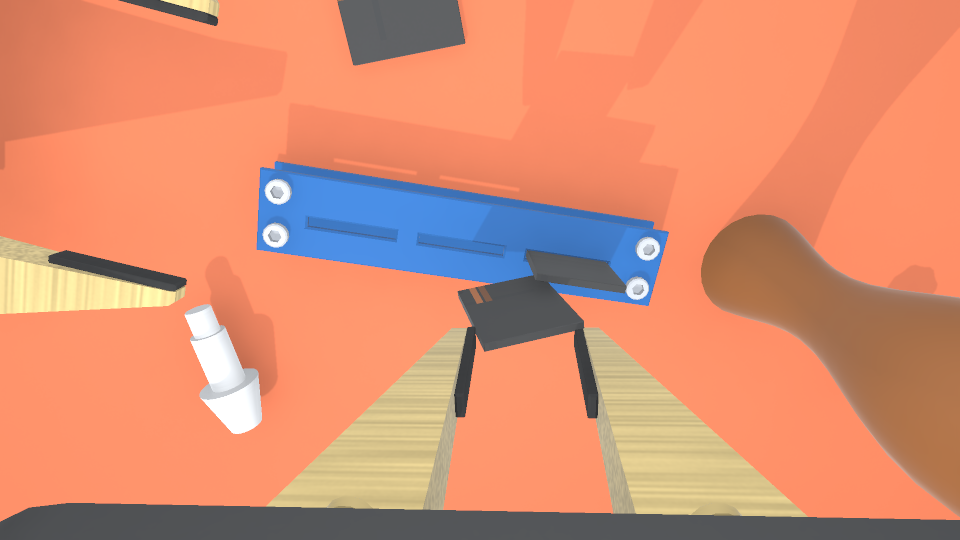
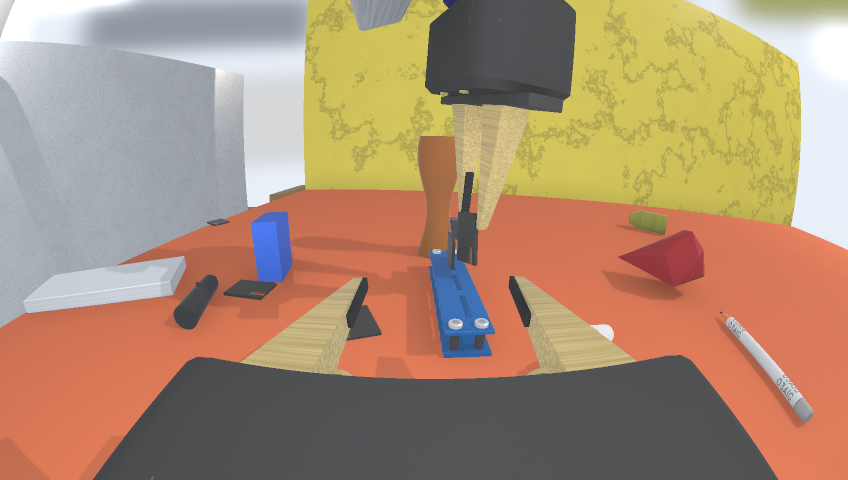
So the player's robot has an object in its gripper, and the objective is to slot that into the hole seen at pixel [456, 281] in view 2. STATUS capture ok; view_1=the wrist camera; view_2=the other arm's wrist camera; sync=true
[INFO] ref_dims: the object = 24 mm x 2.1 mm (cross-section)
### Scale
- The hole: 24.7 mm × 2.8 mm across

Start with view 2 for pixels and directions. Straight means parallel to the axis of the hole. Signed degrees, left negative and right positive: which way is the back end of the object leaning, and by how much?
-2°
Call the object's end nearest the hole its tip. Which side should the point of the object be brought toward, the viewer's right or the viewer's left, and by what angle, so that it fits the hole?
The viewer's left, 2°
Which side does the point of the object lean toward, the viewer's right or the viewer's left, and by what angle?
The viewer's right, 2°
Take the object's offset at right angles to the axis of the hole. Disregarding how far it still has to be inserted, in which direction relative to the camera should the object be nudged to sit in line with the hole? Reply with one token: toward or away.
toward
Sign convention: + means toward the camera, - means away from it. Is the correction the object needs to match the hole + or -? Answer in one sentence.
The correction is +.
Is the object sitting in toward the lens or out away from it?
out
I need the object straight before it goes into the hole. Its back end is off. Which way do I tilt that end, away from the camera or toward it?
Toward the camera.
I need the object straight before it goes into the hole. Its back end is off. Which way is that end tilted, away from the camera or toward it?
Away from the camera.
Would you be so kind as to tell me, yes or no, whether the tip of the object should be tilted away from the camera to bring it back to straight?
Yes
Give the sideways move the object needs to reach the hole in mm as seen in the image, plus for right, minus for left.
-5.5 mm
